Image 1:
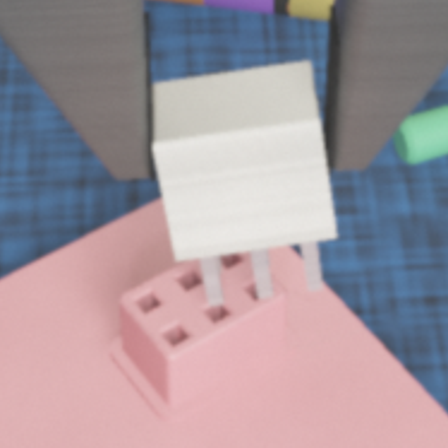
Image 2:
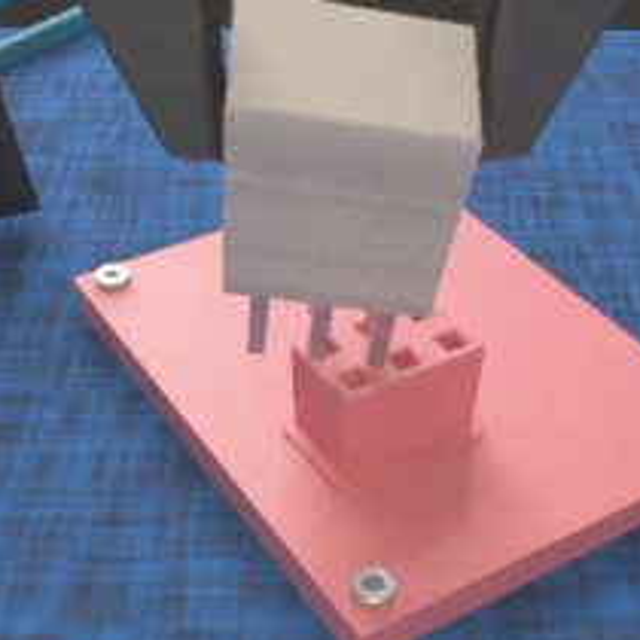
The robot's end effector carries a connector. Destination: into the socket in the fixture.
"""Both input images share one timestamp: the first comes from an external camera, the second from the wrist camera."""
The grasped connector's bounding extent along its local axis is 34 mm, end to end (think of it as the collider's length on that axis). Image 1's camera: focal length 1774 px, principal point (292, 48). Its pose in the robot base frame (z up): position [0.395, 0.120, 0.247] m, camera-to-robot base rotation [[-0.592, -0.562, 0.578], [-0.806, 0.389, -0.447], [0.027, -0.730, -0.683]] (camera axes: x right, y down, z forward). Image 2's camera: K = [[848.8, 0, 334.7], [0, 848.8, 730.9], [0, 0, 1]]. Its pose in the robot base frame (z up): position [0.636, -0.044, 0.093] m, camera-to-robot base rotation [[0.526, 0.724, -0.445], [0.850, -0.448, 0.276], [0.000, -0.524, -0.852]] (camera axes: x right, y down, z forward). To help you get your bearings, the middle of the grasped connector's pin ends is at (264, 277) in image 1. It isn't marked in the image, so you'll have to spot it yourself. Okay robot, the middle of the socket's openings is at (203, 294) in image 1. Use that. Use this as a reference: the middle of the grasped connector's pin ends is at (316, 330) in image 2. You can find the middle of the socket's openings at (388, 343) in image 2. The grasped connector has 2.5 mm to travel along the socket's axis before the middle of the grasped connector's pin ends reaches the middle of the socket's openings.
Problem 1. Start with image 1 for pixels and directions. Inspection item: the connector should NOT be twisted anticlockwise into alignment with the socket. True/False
False

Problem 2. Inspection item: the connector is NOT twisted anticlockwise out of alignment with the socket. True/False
True

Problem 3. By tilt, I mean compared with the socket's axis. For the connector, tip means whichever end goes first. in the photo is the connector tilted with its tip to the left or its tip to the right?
right

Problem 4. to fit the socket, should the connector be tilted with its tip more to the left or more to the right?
left

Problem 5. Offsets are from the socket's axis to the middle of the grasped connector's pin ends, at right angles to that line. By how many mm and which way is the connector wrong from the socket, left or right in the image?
9.9 mm right

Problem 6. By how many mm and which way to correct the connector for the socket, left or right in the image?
9.9 mm left

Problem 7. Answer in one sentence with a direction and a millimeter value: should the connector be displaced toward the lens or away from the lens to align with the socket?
It should be displaced 1.4 mm toward the lens.

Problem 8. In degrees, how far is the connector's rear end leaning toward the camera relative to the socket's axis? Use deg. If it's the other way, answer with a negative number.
-11.7

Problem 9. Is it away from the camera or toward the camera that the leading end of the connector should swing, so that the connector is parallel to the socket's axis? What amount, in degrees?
Away, 11.7 degrees
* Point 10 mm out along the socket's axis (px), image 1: (202, 253)
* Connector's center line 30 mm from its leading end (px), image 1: (237, 124)
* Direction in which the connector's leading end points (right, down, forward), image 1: [0.13, 0.84, 0.52]
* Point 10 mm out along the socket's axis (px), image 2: (392, 272)
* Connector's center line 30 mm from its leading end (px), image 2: (350, 107)
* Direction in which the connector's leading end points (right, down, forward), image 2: [-0.14, 0.33, 0.93]
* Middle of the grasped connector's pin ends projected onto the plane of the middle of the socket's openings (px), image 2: (316, 346)
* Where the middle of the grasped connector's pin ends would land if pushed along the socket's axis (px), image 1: (264, 287)
